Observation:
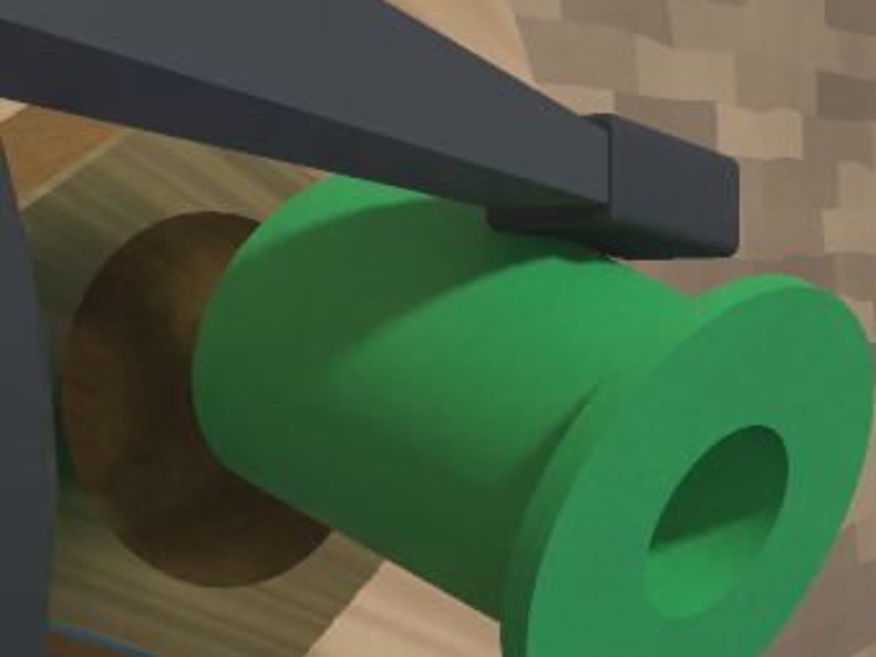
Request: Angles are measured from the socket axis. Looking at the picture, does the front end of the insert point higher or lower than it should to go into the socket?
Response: higher

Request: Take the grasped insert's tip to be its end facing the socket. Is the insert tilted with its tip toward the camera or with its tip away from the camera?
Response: It's tilted 4° with its tip away from the camera.

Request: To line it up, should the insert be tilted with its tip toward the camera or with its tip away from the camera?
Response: Tilt it 4° with its tip toward the camera.

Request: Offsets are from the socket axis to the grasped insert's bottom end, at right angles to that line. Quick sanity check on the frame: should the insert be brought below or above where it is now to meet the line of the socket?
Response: Below

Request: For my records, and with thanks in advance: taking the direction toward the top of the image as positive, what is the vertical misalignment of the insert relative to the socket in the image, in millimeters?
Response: +5 mm
